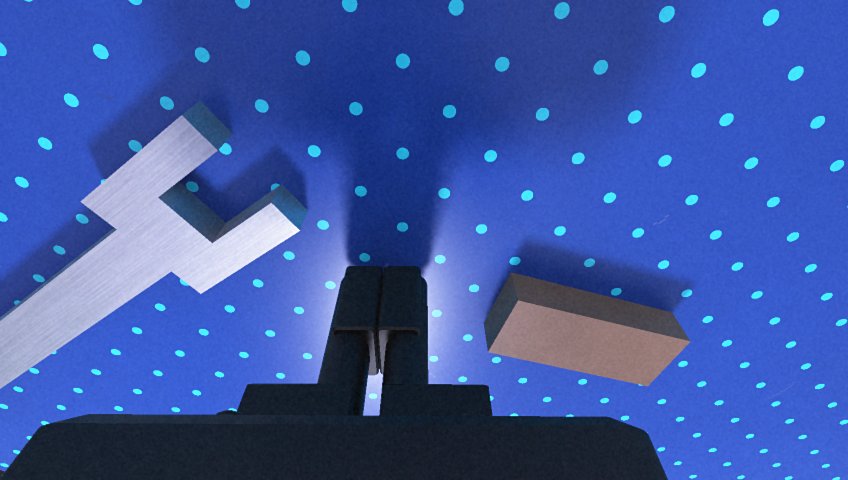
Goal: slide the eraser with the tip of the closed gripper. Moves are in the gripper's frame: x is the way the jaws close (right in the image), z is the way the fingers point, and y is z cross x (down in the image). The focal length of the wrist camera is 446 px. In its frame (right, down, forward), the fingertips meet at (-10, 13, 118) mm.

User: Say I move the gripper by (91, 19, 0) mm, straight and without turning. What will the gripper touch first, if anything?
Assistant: The eraser
